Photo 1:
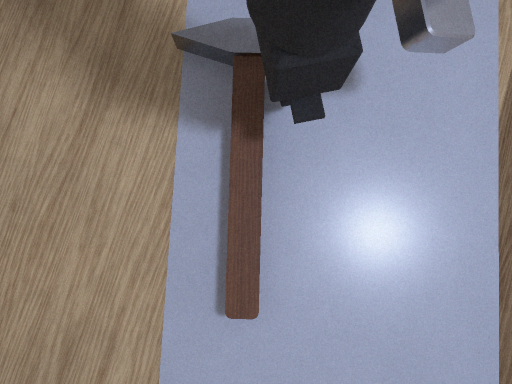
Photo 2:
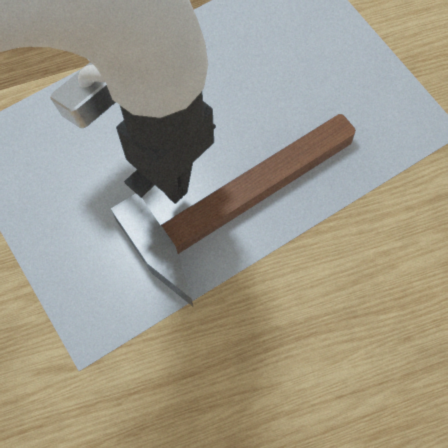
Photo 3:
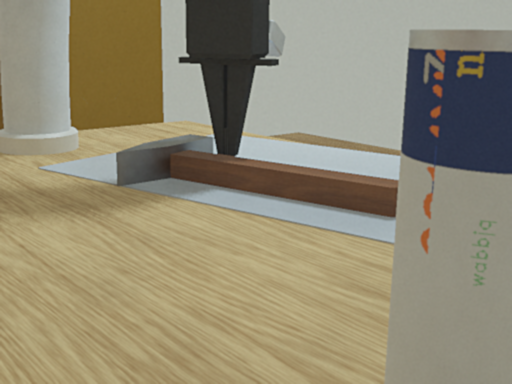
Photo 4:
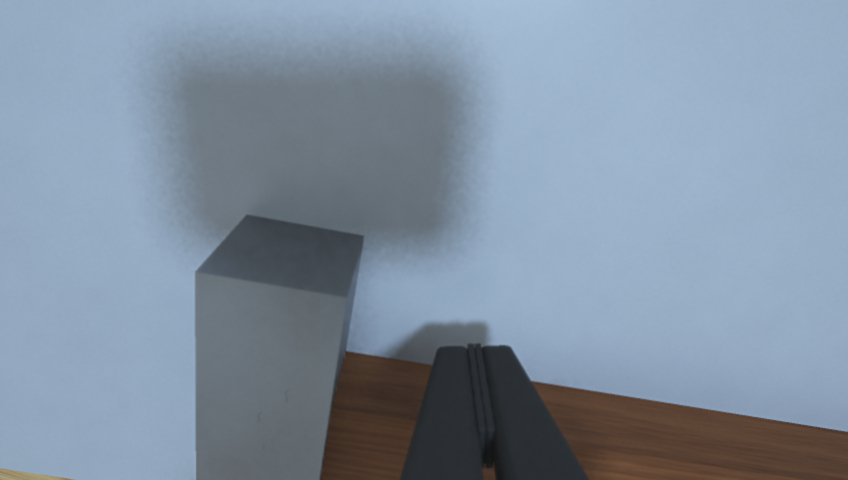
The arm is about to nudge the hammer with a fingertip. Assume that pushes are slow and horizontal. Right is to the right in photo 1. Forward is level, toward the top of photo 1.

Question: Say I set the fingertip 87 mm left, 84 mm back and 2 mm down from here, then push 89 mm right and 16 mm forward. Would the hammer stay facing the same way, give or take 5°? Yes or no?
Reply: No
